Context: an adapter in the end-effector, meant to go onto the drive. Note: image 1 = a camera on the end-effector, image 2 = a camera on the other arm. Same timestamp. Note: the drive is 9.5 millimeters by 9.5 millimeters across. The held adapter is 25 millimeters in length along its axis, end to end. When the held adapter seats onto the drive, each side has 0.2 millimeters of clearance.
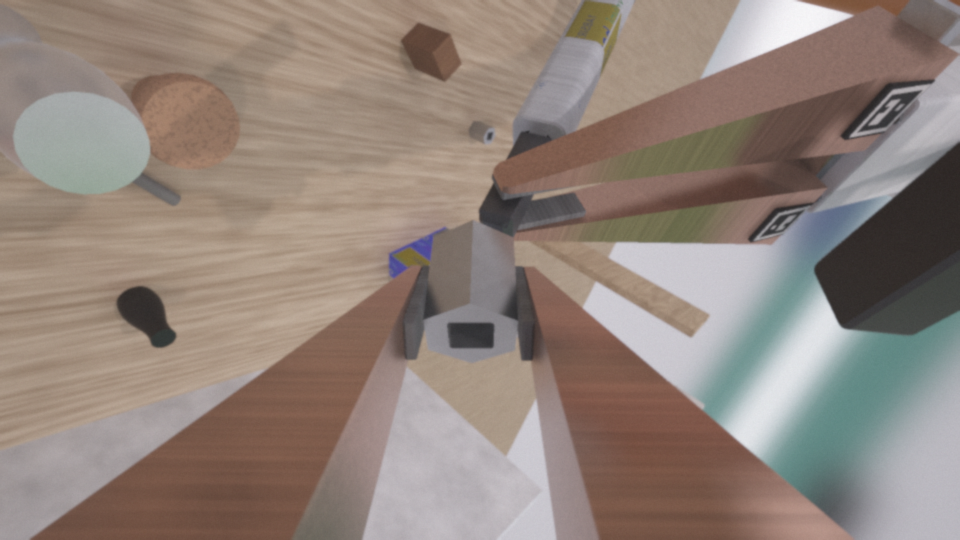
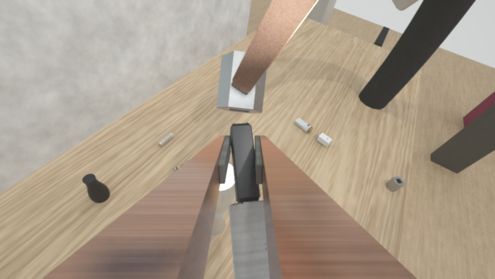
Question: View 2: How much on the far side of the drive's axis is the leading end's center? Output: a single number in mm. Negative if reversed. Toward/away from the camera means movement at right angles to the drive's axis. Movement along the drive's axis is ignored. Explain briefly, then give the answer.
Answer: View 2: leading end at [239, 110], drive at [239, 125]
View 1: leading end at [473, 252], drive at [493, 230]
Let g be the gap along the axis, d the offset away from view 2's camera, and s the offset to the right in view 2
s ≈ 0.6 mm
In view 2 it looks 7.4 mm out along the axis: 0.92 g - 0.39 d = 7.4
In view 1 it looks -1.8 mm across the axis (right is positive): -0.98 d - 0.18 s = -1.8
Solving: g = 8.8 mm, d = 1.7 mm
Final answer: 1.7
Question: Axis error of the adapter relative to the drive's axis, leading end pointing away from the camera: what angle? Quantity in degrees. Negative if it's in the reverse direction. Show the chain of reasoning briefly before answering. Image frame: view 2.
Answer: Leading end at [239, 110]
10 mm back along its center line: [241, 90]
If it were straight, that would be at [237, 92]
The difference has a component of 3.9 px closer to the camera
At about 1.08 px/mm, that's 3.9 / 1.08 = 3.6 mm
Its rear end leans asin(3.6 / 10) = 21° that way, so its leading end points farther from the camera
Final answer: 21
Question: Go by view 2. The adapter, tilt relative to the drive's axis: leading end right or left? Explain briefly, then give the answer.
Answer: Leading end at [239, 110]
10 mm back along its center line: [241, 90]
If it were straight, that would be at [237, 92]
The difference has a component of 4.4 px right
At about 2.01 px/mm, that's 4.4 / 2.01 = 2.2 mm
Its rear end leans asin(2.2 / 10) = 13° that way, so its leading end points left
Final answer: left
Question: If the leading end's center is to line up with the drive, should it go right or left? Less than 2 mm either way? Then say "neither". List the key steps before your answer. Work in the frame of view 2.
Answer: Leading end at [239, 110], drive at [239, 125]
Gap along the axis ≈ 8.8 mm
Pushed straight on, it lands at [241, 127]
Its miss has a component of 1.3 px right
Scale that way ≈ 2.11 px/mm
Offset = 1.3 / 2.11 = 0.6 mm
Final answer: neither
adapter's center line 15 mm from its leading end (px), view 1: [472, 299]
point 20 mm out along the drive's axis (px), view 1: [461, 292]
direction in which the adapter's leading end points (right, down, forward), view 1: [0.01, -0.74, 0.67]
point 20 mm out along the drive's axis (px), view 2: [235, 89]
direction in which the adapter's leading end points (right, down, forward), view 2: [-0.11, 0.99, 0.03]
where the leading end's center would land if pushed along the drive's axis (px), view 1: [487, 227]
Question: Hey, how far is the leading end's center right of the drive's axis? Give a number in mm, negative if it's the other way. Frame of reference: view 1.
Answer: -1.8
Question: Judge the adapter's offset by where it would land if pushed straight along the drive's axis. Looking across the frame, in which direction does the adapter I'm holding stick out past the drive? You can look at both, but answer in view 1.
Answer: To the left.
